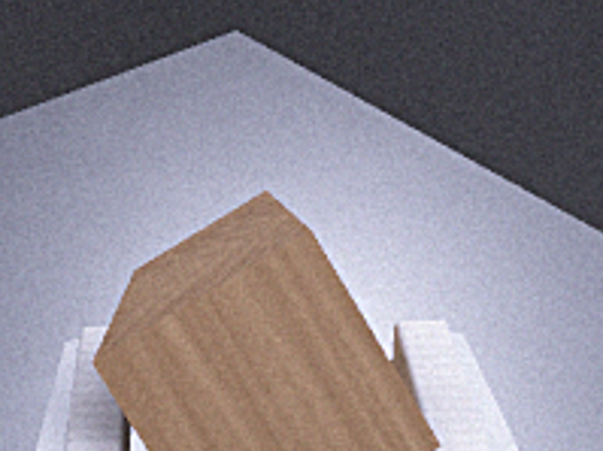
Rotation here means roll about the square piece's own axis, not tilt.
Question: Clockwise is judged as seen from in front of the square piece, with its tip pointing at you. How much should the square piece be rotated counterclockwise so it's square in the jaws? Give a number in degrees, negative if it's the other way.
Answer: 30

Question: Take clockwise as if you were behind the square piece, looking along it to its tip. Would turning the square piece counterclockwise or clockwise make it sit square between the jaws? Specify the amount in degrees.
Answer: 30° clockwise

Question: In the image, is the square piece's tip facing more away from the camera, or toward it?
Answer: away

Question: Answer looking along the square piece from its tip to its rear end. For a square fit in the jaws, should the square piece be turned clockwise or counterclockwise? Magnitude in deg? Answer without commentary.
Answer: 30° counterclockwise

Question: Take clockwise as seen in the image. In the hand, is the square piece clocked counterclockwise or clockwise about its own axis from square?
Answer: counterclockwise
